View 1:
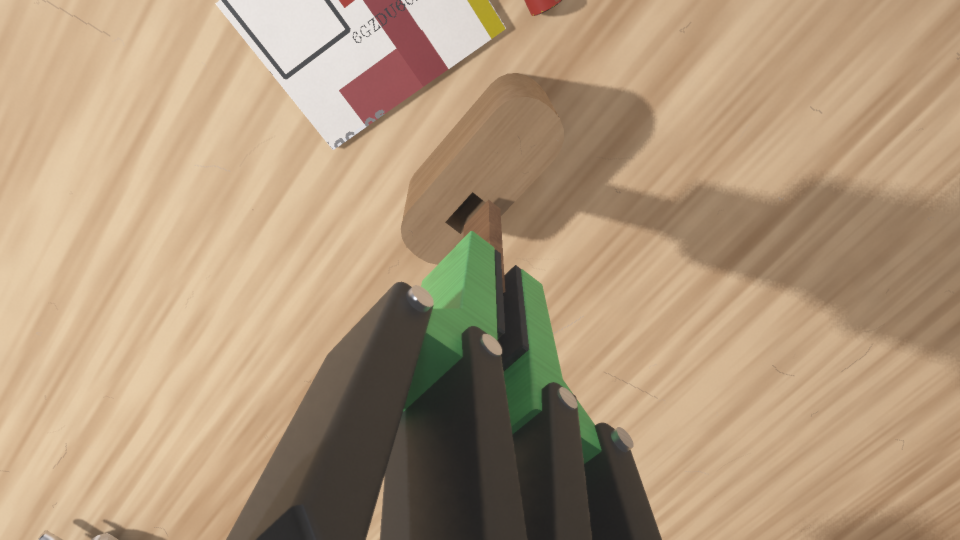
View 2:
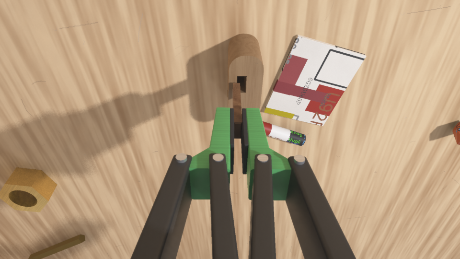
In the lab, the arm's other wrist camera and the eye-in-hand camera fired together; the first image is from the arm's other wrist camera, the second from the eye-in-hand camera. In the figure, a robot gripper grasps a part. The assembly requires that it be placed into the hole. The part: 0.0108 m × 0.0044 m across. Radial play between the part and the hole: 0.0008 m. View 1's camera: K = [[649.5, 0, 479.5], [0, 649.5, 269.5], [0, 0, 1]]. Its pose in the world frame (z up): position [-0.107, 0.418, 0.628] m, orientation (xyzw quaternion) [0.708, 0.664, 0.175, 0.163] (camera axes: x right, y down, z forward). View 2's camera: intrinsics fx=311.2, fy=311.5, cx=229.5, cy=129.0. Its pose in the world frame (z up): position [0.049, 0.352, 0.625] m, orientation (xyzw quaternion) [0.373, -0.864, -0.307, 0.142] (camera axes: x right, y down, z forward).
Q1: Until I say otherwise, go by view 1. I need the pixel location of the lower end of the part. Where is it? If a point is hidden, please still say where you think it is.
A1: (481, 216)

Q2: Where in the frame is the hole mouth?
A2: (466, 213)

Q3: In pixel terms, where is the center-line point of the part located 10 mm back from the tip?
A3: (482, 232)

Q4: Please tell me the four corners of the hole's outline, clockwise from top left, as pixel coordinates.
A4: (472, 191), (488, 204), (460, 234), (445, 222)

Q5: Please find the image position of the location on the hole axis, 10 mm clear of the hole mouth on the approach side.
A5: (466, 227)

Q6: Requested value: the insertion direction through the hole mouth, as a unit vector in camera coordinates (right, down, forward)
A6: [-0.03, -0.46, 0.89]

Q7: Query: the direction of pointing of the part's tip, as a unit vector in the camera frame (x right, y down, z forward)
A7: [0.00, -0.52, 0.86]

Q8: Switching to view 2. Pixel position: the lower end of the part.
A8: (236, 90)

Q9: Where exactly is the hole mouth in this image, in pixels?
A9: (241, 84)

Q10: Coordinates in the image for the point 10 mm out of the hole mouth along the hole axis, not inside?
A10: (242, 93)

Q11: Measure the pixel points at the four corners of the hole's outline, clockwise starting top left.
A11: (237, 76), (246, 76), (245, 92), (236, 92)

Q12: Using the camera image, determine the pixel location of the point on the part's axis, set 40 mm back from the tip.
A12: (237, 125)

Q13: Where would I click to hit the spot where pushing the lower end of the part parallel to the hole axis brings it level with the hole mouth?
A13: (236, 88)

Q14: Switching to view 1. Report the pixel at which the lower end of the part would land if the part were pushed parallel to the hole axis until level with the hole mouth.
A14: (481, 213)

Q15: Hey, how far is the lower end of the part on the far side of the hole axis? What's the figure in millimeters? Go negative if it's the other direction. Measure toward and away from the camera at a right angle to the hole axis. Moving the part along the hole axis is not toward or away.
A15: 0

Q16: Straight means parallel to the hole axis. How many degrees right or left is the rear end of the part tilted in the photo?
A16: 2° left.

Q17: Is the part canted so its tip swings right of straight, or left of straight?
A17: Right

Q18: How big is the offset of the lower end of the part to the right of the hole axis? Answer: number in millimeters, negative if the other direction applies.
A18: 4

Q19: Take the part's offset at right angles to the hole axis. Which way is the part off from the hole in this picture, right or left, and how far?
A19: Right, 4 mm

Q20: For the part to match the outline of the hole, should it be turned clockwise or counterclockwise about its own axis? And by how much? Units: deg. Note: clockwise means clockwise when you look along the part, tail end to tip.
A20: 0°
